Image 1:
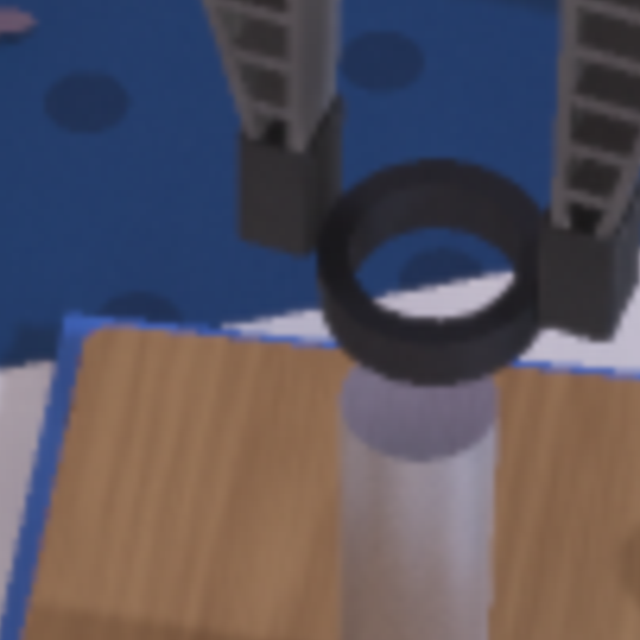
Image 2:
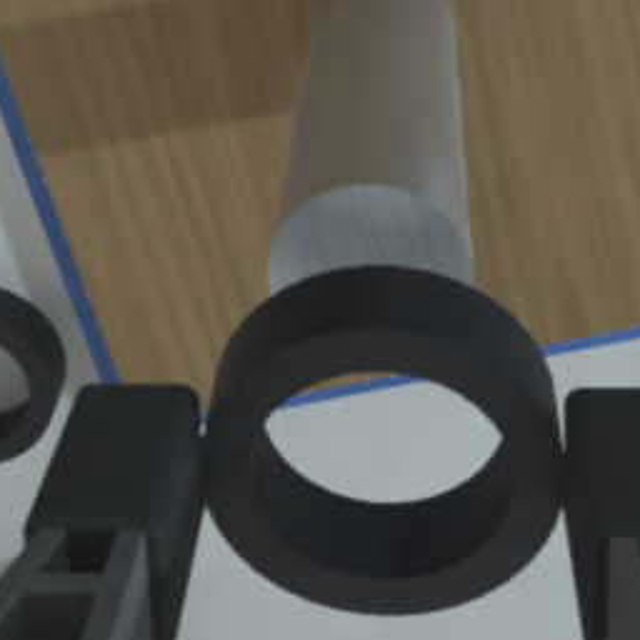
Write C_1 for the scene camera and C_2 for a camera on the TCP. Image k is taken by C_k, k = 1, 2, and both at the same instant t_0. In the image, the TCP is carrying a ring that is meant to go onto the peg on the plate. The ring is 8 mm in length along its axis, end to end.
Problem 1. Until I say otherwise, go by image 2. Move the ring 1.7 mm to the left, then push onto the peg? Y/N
No. Tilt the ring's back end 4° toward the viewer, pivoting on its leading end. Then make that move, and guide it straight on.
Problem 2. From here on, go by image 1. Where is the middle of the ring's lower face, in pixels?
(435, 294)
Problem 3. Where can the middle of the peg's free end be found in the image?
(419, 400)
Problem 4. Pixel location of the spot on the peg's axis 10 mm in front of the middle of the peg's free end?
(420, 343)
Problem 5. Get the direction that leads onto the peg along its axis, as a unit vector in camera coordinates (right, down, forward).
[-0.01, 0.56, 0.83]
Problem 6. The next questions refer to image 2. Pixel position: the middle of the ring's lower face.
(383, 406)
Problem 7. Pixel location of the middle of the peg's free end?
(369, 277)
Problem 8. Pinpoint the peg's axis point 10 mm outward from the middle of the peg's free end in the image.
(365, 339)
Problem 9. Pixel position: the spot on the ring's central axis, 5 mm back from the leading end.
(381, 451)
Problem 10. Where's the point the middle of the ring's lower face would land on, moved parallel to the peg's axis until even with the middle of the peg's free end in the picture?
(387, 277)
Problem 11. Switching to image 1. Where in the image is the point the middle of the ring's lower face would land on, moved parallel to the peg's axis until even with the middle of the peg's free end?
(432, 404)
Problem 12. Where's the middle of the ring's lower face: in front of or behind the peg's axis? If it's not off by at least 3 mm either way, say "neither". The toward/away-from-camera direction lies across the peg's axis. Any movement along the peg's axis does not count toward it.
neither
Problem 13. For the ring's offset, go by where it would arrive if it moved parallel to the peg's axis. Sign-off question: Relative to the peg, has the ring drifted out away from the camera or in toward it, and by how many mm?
In toward the camera, 0.6 mm
